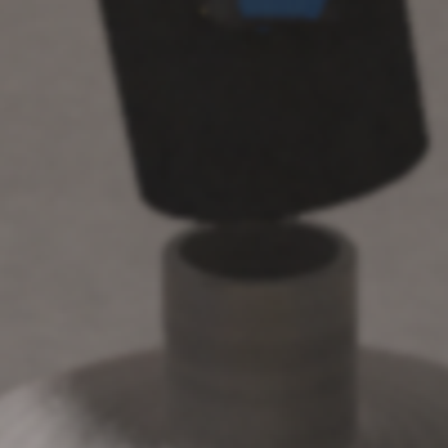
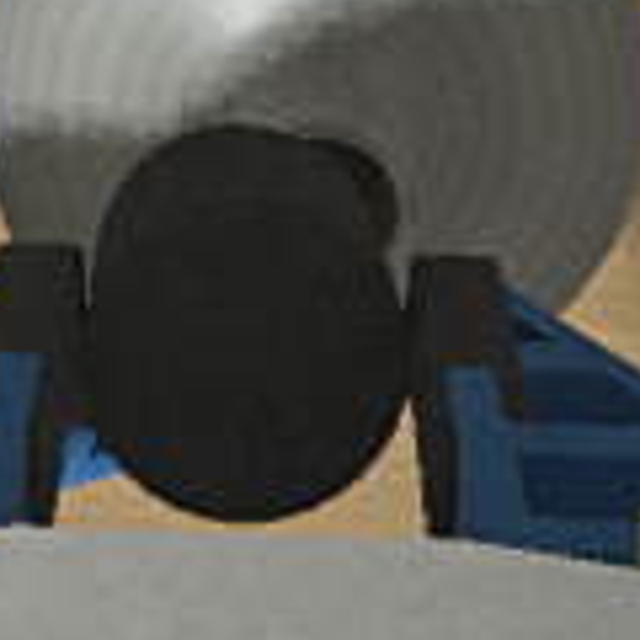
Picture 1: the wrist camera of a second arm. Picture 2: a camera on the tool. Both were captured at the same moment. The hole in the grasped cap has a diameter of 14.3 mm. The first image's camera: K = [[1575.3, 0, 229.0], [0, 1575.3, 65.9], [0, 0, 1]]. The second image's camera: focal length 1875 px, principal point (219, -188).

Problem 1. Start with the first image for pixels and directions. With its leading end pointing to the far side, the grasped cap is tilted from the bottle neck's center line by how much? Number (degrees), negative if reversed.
0

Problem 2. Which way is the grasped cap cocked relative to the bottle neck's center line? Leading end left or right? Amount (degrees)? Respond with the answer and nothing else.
10° right

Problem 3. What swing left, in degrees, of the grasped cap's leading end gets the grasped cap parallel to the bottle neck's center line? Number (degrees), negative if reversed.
10
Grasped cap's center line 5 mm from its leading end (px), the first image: (270, 94)
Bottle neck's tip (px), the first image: (259, 248)
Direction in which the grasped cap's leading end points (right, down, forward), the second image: [-0.02, -0.06, 1.00]
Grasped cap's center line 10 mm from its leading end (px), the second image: (241, 311)

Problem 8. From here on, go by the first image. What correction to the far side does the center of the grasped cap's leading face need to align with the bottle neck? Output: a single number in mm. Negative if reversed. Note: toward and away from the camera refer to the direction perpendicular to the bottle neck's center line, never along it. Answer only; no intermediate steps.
5.5

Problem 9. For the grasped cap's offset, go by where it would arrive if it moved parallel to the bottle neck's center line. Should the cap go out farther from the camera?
Yes
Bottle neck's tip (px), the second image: (319, 212)
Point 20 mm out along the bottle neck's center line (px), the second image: (328, 355)
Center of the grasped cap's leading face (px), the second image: (236, 262)

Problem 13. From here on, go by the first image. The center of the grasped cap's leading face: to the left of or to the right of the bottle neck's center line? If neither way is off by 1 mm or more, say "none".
Right

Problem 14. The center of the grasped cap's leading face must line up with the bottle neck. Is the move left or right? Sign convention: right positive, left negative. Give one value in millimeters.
-1.7
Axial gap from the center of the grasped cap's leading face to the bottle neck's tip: 7.6 mm
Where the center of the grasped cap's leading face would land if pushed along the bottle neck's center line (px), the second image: (238, 213)
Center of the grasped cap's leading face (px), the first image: (284, 168)
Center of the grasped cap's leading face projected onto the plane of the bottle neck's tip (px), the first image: (284, 279)
